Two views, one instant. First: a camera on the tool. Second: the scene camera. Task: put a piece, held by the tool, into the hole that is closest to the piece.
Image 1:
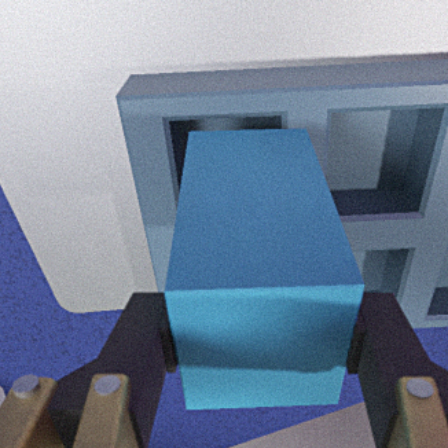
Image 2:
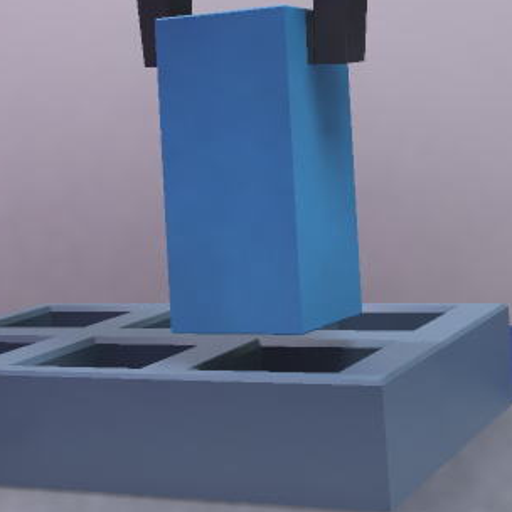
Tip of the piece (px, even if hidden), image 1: [248, 184]
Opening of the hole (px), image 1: [228, 175]
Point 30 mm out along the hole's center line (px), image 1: [229, 211]
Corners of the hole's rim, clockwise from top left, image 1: [168, 122], [282, 117], [280, 221], [183, 225]
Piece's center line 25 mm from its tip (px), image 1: [251, 218]
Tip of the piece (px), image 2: [269, 323]
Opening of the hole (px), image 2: [294, 354]
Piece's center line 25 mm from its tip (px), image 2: [264, 236]
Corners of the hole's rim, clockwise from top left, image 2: [194, 368], [261, 339], [388, 341], [333, 371]
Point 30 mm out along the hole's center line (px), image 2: [287, 249]
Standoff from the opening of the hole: 8.6 mm
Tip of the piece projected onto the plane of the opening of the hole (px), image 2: [271, 353]
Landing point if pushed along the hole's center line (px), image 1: [247, 175]
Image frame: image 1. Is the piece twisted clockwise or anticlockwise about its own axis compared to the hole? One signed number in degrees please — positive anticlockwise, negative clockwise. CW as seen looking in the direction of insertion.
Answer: -1
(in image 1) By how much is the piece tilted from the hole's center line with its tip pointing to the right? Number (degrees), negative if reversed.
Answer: 0
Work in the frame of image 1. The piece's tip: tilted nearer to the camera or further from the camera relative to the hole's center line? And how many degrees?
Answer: 2° nearer
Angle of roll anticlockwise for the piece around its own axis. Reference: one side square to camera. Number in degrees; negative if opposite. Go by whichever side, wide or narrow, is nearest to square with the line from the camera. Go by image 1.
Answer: -4
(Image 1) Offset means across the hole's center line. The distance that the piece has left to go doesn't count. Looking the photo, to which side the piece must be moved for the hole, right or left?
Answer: Left
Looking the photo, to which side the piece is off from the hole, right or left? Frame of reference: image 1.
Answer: Right
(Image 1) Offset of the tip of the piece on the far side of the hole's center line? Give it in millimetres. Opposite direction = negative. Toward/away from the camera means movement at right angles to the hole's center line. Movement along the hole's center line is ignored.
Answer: +0.2
